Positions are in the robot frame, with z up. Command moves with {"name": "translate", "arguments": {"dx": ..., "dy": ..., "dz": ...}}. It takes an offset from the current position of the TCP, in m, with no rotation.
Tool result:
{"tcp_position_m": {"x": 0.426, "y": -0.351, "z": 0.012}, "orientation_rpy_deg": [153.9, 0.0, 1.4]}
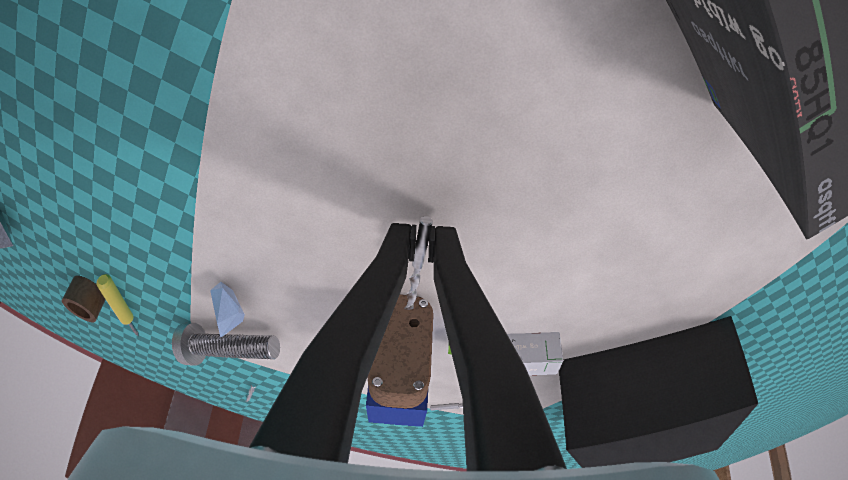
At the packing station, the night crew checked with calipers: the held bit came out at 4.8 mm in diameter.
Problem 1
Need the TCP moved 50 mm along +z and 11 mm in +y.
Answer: {"name": "translate", "arguments": {"dx": 0.000, "dy": 0.011, "dz": 0.050}}
